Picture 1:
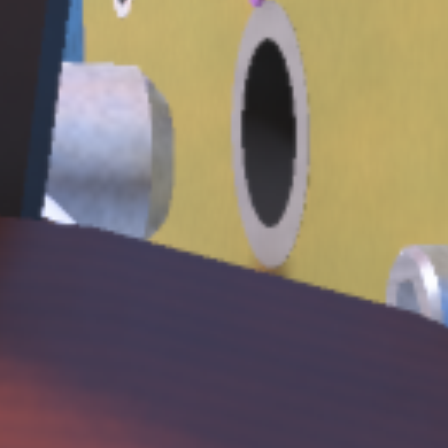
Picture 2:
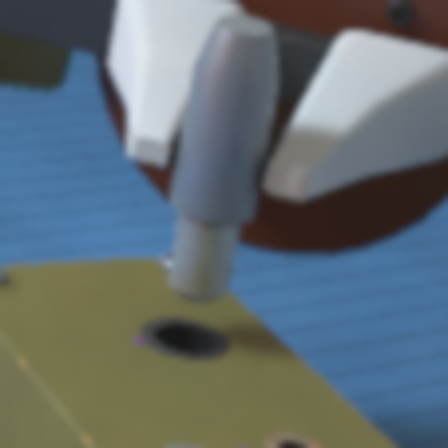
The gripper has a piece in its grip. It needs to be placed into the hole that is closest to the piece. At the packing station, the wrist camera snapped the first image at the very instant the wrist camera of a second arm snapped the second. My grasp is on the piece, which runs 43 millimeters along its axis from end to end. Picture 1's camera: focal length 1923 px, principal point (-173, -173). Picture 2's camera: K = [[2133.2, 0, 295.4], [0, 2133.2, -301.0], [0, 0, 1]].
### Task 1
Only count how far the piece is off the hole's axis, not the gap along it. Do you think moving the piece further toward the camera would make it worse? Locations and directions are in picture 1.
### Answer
Yes
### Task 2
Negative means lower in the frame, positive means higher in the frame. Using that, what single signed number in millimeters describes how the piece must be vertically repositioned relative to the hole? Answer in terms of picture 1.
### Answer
+1.5 mm
